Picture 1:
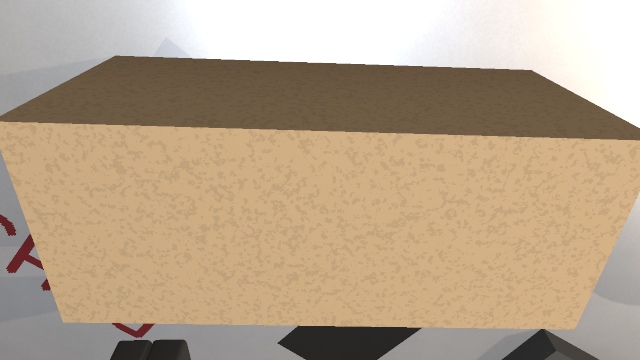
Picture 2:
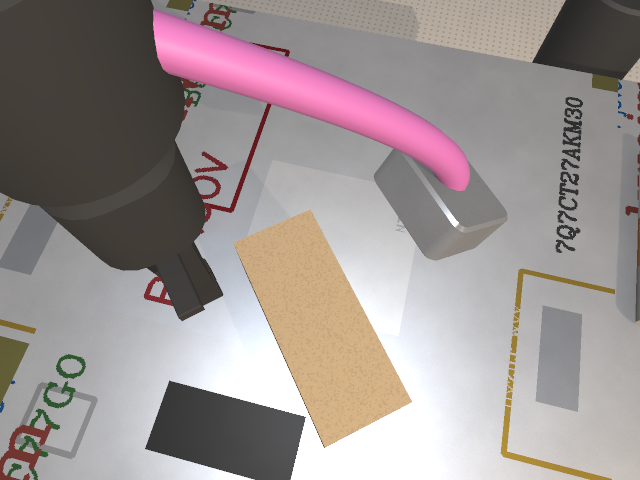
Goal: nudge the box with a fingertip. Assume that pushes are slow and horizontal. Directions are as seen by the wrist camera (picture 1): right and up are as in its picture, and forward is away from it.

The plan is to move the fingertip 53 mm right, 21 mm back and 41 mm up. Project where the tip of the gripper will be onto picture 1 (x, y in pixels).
(341, 230)

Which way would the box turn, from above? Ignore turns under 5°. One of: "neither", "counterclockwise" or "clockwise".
neither
